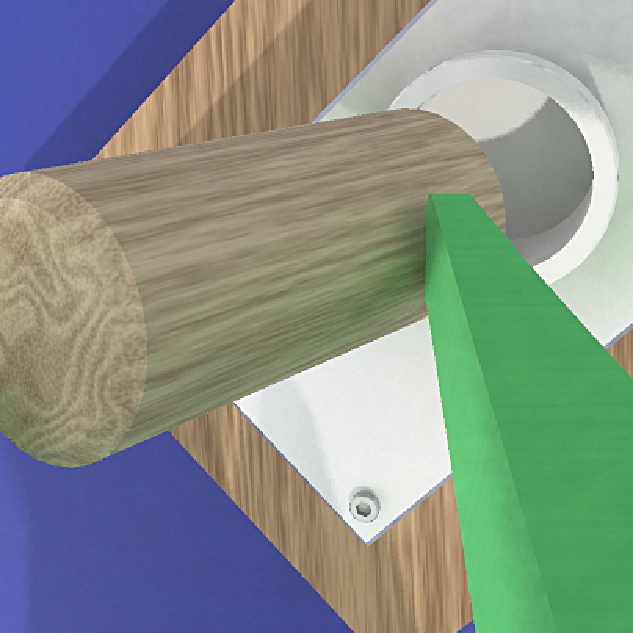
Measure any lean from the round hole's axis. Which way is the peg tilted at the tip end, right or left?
Right

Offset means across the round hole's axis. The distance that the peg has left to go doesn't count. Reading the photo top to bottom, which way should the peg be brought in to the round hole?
Toward the top

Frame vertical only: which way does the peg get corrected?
Toward the top

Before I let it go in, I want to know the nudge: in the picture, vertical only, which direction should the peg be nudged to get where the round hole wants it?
Up

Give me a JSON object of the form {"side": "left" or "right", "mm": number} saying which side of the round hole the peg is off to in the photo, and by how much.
{"side": "left", "mm": 6.9}

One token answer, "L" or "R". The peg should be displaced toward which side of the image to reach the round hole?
R

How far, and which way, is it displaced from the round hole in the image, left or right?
6.9 mm left
